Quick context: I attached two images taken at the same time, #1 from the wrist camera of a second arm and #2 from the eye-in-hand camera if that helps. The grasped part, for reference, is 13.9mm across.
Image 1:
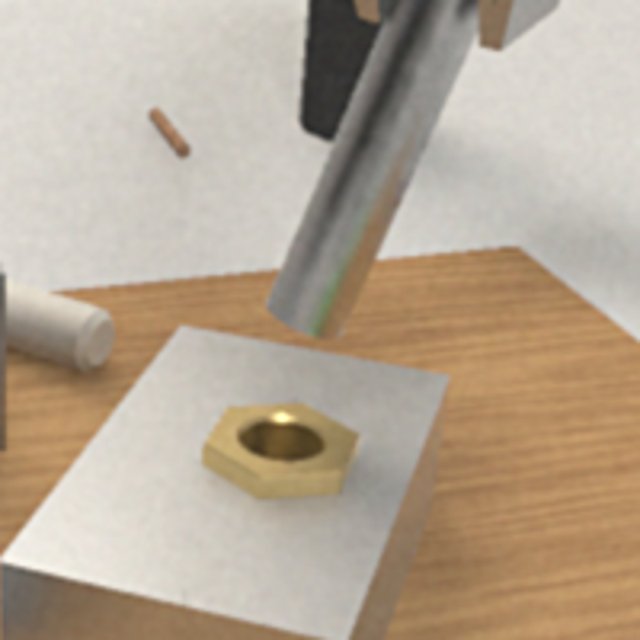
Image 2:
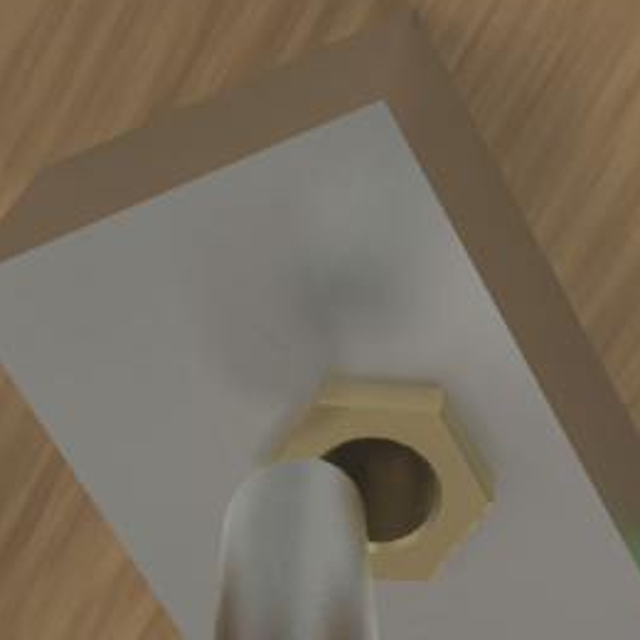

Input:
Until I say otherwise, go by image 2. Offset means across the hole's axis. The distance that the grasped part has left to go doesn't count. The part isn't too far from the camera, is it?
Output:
No, it isn't.
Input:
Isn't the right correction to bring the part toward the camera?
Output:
No
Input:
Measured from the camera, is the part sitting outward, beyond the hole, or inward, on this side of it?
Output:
Inward
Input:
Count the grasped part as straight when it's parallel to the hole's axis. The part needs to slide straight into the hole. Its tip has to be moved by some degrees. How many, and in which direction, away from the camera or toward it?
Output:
16 degrees, toward the camera.
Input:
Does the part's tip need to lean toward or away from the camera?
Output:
It needs to lean toward the camera.
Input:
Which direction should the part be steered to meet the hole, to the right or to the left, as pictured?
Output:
It should be steered to the right.
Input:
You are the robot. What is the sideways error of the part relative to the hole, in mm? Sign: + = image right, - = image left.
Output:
-7.4 mm
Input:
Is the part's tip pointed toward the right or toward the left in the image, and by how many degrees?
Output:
Toward the left, 8°
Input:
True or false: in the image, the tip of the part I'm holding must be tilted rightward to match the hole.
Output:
True
